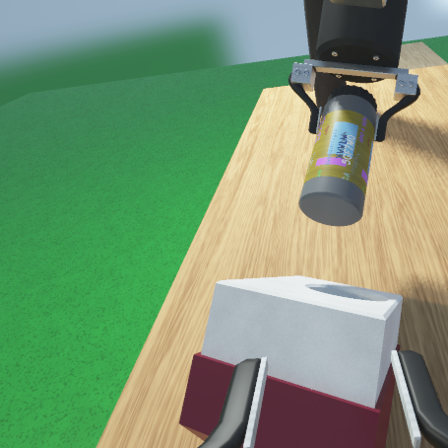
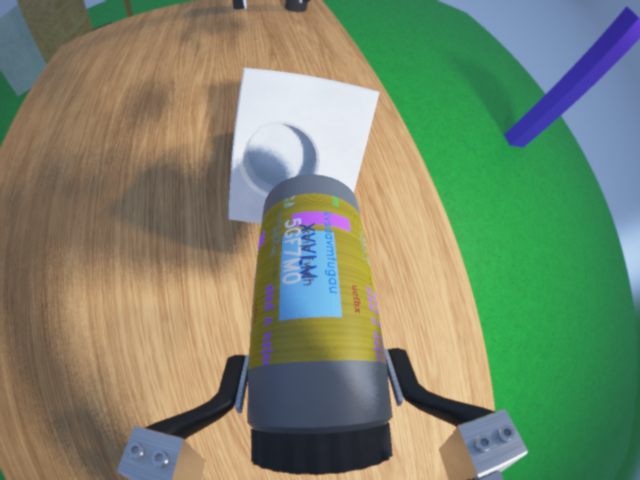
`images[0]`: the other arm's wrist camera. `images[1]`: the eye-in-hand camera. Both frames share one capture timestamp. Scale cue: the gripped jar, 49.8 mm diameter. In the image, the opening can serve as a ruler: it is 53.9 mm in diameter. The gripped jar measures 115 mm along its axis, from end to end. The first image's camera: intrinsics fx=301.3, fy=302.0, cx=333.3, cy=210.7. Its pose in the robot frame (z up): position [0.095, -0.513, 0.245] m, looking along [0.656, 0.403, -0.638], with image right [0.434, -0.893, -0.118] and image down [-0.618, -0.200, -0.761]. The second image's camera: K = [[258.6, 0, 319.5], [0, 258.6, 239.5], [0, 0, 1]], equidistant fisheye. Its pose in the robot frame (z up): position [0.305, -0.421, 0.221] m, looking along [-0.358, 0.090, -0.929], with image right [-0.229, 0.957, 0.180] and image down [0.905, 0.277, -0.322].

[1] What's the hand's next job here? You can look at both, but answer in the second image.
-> Swing the gripped jar's rear end 4° left and 20° toward the camera, pivoting on its leading end. Move the gripped jar 23.9 mm left and 8.9 mm toward the camera. Then slide it straight in.
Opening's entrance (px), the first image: (346, 291)
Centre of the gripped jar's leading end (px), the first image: (329, 212)
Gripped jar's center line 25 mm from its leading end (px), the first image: (335, 185)
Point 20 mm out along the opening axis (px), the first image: (351, 262)
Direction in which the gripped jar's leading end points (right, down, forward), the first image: [-0.17, 0.86, -0.48]
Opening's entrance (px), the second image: (278, 161)
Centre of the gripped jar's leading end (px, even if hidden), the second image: (310, 209)
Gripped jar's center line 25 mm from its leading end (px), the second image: (312, 247)
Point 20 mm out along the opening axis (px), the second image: (275, 169)
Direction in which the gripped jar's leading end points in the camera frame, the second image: [-0.05, -0.78, 0.62]
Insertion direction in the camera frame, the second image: [-0.05, -0.52, 0.86]
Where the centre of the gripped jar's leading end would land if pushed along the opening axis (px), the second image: (309, 178)
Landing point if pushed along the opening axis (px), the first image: (318, 284)

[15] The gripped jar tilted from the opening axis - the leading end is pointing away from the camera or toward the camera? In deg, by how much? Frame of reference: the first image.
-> Toward, 21°

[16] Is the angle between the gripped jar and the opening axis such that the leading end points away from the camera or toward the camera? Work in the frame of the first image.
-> Toward
